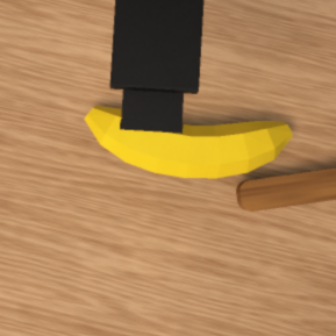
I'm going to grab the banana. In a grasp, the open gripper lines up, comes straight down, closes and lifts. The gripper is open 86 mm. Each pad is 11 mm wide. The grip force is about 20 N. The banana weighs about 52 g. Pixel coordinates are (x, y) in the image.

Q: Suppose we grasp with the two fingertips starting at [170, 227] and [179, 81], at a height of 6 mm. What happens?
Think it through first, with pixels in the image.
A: Way in: clear.
The fingers overlap it by 20 mm from their tips.
Width at the pads: 30 mm
Once gripped, the pads press on it head-on.
Weight: about 52 g
Center of mass: [188, 144], 8 mm horizontally from the middle of where it's gripped
The pads can hold that.
Answer: It's held firmly, and lifts cleanly.
